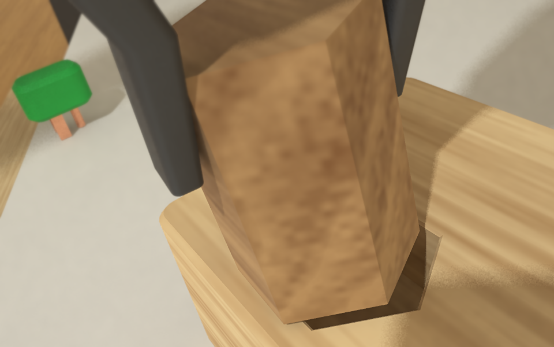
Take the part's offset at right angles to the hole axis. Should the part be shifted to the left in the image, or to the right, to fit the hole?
It should be shifted to the right.
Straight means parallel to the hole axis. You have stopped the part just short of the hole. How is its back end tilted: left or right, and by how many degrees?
Left, 5°
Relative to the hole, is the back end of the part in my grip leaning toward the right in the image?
No
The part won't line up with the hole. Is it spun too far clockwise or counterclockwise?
It's spun 4° too far clockwise.
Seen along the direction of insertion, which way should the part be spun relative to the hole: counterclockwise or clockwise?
It should be spun counterclockwise.
